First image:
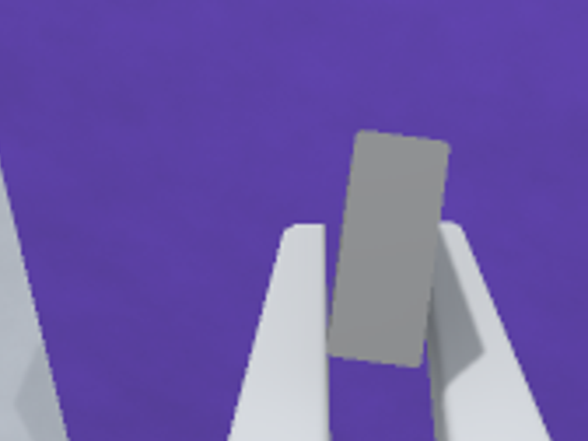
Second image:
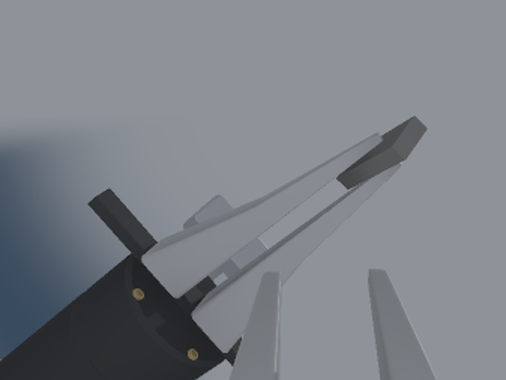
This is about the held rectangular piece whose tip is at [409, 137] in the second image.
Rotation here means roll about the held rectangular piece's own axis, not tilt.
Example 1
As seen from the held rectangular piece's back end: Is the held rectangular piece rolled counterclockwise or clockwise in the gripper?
Clockwise

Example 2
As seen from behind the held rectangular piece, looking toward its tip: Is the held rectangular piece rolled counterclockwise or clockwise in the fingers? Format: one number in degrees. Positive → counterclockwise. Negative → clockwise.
-9

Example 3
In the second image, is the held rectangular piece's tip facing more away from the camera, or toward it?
Toward
